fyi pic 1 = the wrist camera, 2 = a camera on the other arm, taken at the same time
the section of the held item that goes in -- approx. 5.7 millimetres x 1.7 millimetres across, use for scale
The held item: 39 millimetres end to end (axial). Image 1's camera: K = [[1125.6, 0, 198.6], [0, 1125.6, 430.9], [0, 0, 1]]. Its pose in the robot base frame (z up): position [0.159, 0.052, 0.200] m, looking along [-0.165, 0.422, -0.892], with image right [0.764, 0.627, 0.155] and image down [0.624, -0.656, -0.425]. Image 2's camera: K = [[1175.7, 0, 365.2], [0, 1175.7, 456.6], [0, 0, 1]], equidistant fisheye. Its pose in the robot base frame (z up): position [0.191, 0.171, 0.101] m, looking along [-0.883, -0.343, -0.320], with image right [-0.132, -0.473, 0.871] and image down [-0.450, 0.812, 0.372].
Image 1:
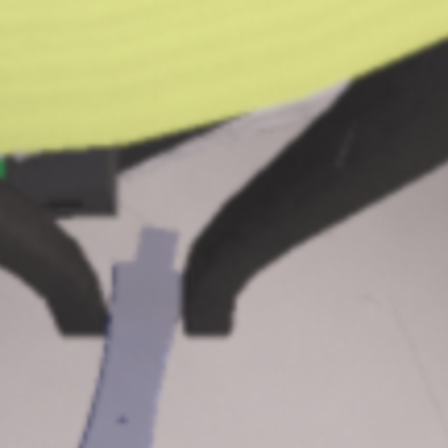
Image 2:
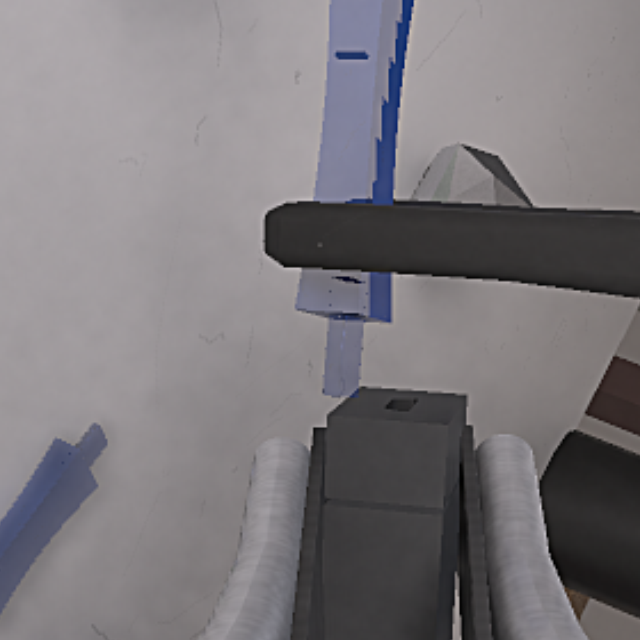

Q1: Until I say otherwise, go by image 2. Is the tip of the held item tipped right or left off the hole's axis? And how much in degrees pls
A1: left, 2°

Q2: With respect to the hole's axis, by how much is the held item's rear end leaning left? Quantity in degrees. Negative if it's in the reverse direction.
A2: -2

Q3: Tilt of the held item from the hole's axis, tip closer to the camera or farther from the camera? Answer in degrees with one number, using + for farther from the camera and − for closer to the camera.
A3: -10

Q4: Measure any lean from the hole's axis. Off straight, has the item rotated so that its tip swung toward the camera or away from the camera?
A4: Toward the camera

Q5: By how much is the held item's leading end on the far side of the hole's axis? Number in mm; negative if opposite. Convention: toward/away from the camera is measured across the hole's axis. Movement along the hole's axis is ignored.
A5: -13.1

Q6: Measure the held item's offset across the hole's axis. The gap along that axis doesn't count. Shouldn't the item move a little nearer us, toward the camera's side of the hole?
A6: No
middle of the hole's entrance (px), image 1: (62, 205)
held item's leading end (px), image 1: (161, 230)
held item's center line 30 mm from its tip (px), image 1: (120, 431)
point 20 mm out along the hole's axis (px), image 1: (59, 340)
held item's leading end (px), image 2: (339, 396)
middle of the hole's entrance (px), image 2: (401, 404)
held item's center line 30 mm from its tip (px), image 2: (369, 33)
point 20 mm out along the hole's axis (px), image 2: (410, 184)
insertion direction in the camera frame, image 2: [-0.04, 0.97, 0.24]
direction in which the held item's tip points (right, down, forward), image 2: [-0.08, 0.99, 0.06]
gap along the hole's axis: 3.1 mm
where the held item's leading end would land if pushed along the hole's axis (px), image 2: (338, 433)
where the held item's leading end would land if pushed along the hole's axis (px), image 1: (161, 210)

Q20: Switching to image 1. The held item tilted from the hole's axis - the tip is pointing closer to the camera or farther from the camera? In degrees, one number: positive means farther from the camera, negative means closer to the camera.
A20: -1

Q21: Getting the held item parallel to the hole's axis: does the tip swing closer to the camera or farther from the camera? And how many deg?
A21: farther, 1°
